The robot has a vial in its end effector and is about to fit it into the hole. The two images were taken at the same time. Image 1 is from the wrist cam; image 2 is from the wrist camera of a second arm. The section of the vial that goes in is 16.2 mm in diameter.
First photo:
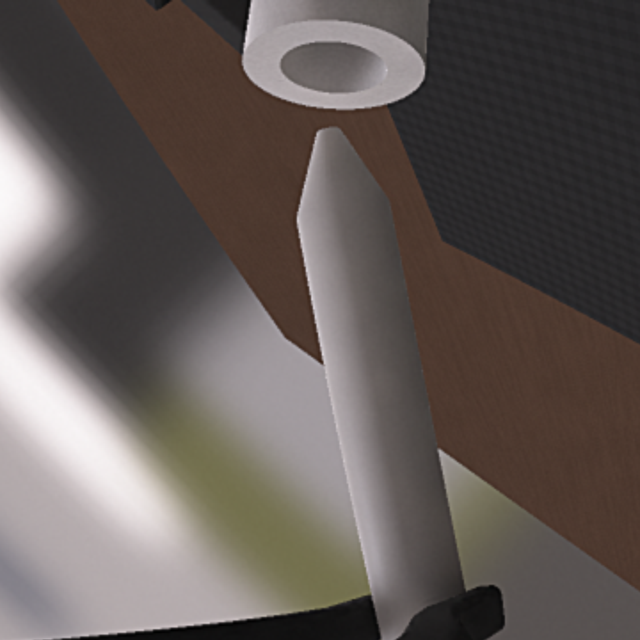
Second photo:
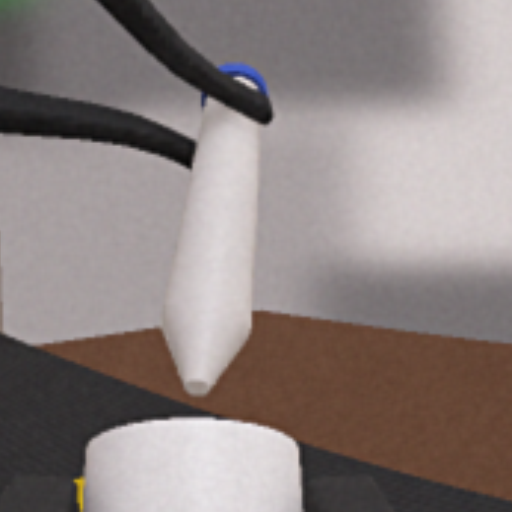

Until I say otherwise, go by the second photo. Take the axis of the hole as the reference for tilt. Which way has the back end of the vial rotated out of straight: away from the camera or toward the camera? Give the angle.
Away from the camera, 15°

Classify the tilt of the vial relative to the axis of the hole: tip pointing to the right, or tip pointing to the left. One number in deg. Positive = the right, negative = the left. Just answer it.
-6
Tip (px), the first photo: (328, 131)
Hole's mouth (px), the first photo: (333, 68)
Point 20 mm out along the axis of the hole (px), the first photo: (323, 170)
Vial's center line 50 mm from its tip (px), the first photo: (382, 414)
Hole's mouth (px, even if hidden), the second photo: (192, 457)
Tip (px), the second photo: (197, 387)
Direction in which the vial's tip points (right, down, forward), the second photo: [-0.11, 0.56, -0.82]
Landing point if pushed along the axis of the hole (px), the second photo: (197, 458)
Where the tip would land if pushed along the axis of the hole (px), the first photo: (334, 70)

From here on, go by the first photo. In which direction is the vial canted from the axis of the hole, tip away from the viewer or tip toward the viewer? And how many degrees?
Toward, 7°

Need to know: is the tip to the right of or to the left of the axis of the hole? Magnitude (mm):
0 mm
